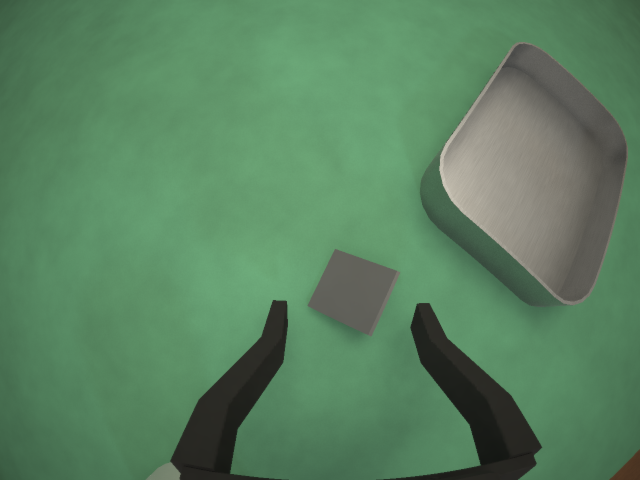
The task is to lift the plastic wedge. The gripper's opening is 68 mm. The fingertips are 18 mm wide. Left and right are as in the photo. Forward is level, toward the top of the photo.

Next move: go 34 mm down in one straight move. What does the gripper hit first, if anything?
The table
